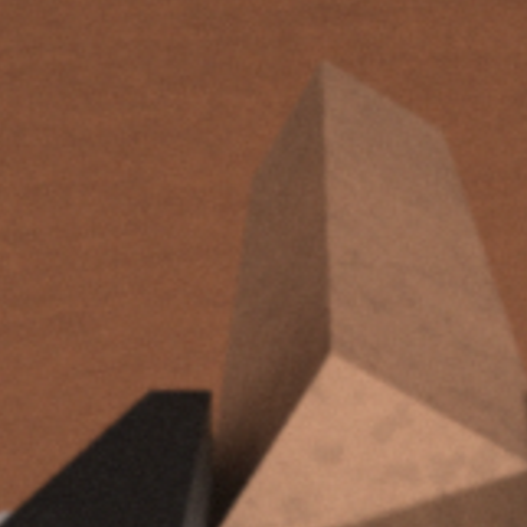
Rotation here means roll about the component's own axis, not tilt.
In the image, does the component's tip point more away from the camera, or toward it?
away
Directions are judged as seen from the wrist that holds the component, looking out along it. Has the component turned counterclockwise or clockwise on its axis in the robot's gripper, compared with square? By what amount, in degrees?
clockwise, 30 deg
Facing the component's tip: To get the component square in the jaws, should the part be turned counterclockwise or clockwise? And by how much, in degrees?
clockwise, 30 deg
